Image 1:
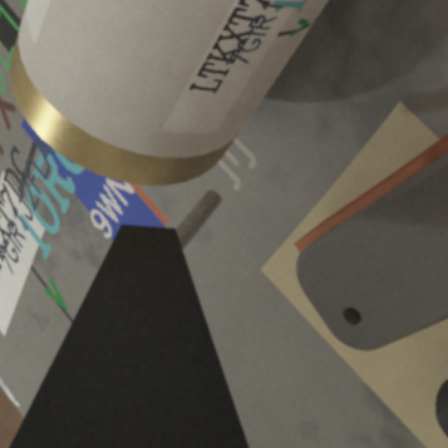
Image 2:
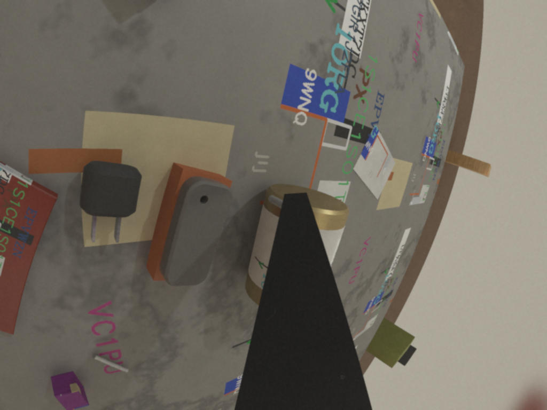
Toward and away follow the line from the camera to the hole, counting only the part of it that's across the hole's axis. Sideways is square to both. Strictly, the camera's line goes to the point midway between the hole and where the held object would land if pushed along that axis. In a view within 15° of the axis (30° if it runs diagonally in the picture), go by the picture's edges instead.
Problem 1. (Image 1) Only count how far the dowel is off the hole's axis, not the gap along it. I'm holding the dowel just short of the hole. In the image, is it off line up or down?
up
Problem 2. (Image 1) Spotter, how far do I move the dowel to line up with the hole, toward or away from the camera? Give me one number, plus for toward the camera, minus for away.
+6.4 mm
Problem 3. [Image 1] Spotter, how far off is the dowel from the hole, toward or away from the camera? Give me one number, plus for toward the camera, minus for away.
-6.4 mm
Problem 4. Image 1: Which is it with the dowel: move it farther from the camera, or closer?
Move it closer to the camera, 6.4 mm.
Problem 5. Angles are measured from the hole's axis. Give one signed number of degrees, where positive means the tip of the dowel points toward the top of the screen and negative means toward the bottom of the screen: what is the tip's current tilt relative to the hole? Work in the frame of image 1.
16
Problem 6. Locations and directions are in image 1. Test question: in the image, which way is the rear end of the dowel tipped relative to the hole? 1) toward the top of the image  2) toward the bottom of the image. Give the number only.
2
